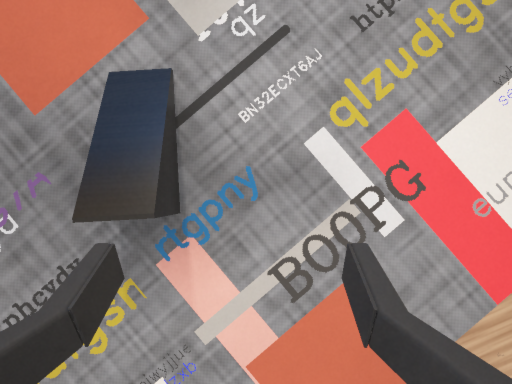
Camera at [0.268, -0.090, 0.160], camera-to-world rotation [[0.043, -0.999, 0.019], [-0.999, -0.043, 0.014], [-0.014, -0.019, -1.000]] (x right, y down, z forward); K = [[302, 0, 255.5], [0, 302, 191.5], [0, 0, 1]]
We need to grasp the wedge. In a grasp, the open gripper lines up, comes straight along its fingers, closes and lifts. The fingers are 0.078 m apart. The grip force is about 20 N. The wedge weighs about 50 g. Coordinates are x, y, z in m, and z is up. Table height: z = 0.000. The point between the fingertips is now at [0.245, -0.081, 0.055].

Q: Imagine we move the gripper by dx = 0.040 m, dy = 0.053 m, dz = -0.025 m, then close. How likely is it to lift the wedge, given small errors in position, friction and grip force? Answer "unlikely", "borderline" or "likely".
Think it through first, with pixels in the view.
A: Open fingertips: [30, 151] and [208, 150]
Their height above the table: 0.030 m
Way in: clear.
The fingers overlap it by 0.005 m from their tips.
Width at the pads: 0.032 m
Once gripped, the pads press on it head-on.
Weight: about 50 g
Center of mass: [136, 160]
The pads can hold that.
Answer: likely

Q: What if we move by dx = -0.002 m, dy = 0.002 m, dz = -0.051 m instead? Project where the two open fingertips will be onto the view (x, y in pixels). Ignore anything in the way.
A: [161, 244] and [313, 243]

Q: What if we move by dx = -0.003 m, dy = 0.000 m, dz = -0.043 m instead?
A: [160, 249] and [319, 249]
